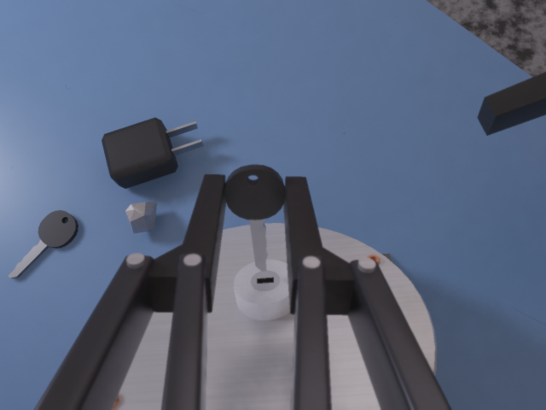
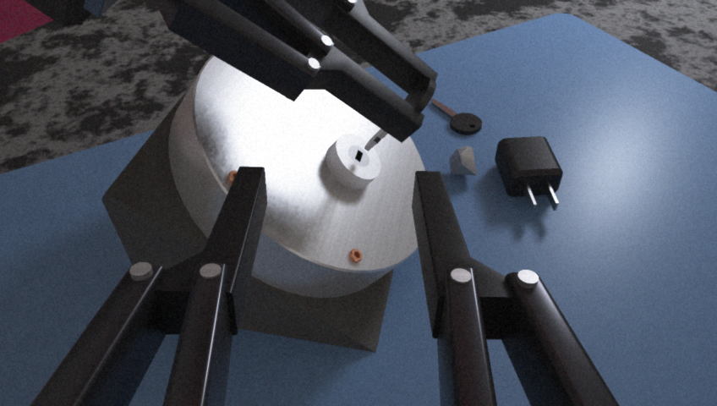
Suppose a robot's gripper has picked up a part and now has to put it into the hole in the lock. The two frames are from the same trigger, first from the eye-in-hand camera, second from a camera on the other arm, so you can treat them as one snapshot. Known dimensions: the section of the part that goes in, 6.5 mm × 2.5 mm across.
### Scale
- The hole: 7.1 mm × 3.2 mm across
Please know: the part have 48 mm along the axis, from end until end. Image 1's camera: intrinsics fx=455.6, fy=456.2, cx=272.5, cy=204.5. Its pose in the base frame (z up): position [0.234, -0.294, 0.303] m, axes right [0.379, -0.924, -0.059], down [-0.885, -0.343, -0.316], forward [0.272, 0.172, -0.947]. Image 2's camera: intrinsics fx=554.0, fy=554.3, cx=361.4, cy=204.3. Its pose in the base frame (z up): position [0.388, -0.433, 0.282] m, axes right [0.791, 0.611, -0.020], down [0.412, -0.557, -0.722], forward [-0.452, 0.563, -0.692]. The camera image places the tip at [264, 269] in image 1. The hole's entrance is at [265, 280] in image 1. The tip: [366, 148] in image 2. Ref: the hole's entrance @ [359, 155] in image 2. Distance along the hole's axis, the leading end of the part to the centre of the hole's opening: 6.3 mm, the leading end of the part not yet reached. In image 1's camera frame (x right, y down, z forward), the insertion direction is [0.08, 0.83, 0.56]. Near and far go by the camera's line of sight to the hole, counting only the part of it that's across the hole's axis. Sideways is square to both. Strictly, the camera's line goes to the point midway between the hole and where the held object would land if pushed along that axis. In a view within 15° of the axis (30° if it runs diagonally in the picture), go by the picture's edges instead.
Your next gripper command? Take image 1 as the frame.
It's lined up and straight, so push it straight in.
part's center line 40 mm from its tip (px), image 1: [254, 186]
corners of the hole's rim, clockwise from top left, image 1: [256, 278], [273, 277], [273, 282], [256, 283]
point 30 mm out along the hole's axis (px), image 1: [257, 222]
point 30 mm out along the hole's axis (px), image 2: [397, 119]
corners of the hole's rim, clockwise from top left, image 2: [357, 149], [363, 153], [360, 162], [354, 158]
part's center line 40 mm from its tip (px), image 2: [420, 96]
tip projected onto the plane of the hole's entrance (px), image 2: [358, 156]
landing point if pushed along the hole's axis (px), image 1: [265, 280]
